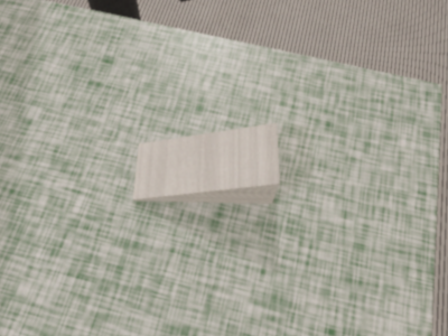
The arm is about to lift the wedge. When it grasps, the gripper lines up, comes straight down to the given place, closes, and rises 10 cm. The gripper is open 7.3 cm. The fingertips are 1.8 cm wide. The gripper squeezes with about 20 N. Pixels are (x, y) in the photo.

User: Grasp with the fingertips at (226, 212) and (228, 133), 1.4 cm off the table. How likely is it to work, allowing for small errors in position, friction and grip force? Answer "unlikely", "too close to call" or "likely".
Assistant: likely
